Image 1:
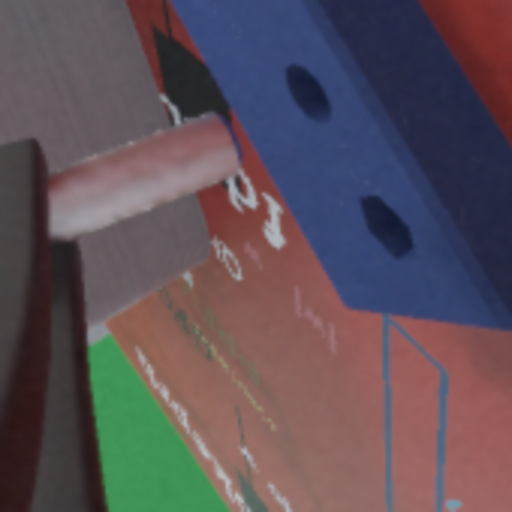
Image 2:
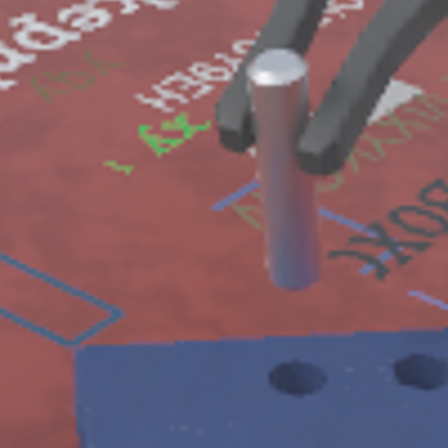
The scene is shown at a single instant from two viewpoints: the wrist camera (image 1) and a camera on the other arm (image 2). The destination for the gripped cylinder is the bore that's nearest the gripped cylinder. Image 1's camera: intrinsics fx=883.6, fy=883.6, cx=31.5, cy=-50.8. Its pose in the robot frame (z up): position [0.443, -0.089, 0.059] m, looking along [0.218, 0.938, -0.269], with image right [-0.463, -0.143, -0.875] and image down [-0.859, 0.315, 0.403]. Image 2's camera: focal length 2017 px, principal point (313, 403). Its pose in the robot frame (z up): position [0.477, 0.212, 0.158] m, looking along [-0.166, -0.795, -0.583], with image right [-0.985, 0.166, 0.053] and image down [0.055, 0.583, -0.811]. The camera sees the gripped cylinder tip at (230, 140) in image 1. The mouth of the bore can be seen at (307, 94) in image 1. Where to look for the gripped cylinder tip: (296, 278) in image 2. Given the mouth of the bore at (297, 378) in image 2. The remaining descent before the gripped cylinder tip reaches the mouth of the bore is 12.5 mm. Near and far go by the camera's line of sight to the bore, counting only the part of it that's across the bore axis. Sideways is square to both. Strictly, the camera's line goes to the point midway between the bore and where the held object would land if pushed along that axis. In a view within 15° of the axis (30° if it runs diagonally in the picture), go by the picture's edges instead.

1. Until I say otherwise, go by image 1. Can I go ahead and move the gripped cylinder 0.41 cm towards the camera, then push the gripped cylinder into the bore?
No. That move goes the wrong way. Swing the gripped cylinder's tail end 8° down in the image and 4° towards the camera, pivoting on its tip. Shift the gripped cylinder 0.41 cm away from the camera. Then push it straight in.

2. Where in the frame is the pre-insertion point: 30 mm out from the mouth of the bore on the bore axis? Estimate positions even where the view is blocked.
(80, 222)

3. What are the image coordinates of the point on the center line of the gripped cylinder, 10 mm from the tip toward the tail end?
(143, 173)

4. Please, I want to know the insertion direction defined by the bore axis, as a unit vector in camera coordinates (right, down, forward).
[0.87, -0.40, 0.27]

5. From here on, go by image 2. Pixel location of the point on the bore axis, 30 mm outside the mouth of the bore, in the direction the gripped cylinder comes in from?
(309, 171)

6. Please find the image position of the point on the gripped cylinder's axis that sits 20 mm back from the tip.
(284, 145)

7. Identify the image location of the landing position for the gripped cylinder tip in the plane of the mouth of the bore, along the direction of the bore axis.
(291, 360)

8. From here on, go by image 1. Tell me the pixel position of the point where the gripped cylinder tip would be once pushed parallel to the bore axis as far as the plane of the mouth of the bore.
(324, 87)
